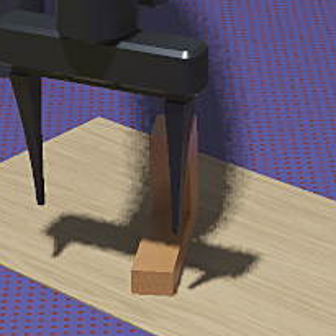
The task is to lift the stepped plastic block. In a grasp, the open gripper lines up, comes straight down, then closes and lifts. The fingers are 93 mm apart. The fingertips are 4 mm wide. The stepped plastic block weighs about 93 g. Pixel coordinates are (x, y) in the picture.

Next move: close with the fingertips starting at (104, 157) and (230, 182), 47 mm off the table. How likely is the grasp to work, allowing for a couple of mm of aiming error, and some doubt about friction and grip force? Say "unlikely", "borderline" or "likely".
borderline
